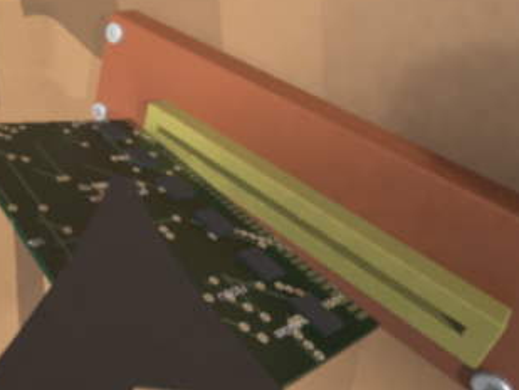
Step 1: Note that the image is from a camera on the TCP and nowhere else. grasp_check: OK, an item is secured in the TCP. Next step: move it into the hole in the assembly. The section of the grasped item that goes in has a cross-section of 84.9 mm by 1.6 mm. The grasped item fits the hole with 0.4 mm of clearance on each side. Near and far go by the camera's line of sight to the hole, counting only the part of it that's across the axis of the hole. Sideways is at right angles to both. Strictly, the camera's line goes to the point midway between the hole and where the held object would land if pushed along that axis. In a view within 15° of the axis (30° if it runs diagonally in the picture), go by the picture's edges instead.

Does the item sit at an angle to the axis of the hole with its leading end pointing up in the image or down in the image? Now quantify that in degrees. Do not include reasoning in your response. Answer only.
down, 10°

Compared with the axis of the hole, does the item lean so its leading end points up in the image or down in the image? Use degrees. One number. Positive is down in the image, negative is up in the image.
10

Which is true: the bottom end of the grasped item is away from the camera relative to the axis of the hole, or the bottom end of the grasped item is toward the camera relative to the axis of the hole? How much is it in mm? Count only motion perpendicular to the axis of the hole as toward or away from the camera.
away, 8 mm

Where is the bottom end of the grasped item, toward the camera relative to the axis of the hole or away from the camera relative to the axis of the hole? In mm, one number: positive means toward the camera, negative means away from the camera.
-8

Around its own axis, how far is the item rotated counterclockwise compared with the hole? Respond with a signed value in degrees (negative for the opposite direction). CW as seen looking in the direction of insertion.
0

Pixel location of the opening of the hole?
[276, 208]

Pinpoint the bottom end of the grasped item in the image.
[226, 199]

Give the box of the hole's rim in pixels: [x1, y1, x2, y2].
[157, 126, 457, 331]

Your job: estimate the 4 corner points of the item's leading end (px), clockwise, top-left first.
[135, 121], [371, 315], [368, 321], [134, 126]

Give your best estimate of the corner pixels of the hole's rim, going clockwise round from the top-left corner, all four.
[159, 126], [457, 323], [452, 331], [157, 133]

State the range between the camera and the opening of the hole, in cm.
13.1 cm

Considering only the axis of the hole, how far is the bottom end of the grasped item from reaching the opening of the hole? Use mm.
6 mm

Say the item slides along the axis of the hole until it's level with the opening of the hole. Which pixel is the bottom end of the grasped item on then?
[239, 192]
